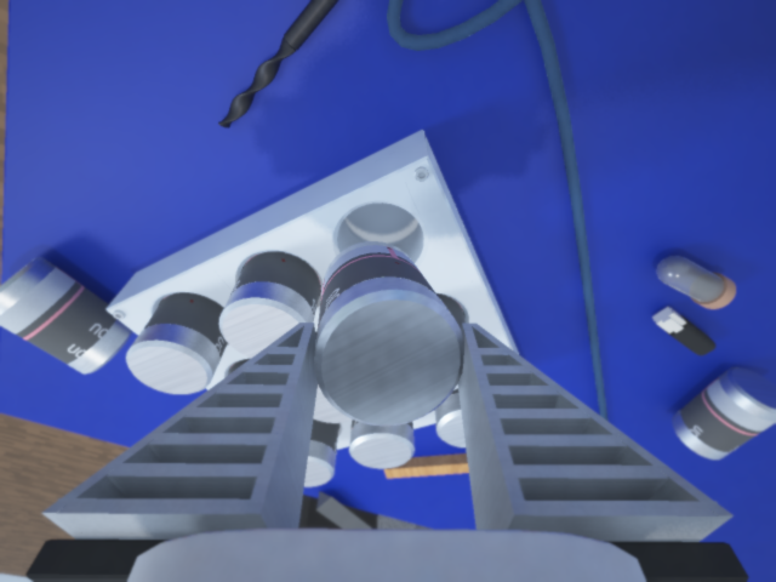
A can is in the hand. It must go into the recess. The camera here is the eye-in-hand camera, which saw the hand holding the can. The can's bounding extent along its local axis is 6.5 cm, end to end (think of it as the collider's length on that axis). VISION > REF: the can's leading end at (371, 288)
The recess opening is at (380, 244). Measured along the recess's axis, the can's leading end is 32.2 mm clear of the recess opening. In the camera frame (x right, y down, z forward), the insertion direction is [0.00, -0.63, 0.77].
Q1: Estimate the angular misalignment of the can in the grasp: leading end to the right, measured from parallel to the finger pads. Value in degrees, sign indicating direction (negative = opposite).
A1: -7
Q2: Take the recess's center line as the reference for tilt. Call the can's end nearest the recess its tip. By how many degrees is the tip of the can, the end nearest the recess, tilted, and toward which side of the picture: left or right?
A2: 6° to the left
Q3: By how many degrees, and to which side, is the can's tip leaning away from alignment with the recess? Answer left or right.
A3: 6 degrees, left
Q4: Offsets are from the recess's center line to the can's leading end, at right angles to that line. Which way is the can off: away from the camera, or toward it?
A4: away
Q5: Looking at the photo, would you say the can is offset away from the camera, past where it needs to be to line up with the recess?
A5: Yes
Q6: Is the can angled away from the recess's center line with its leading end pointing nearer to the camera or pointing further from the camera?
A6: further
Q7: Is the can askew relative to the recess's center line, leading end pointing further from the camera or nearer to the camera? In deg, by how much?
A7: 21 deg further
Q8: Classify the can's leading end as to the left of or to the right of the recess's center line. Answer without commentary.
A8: left
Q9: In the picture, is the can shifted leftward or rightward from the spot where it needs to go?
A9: It's shifted leftward.
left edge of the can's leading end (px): (327, 287)
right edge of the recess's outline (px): (424, 246)
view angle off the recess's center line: 33 deg
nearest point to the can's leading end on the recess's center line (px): (379, 286)
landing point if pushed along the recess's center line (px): (374, 246)
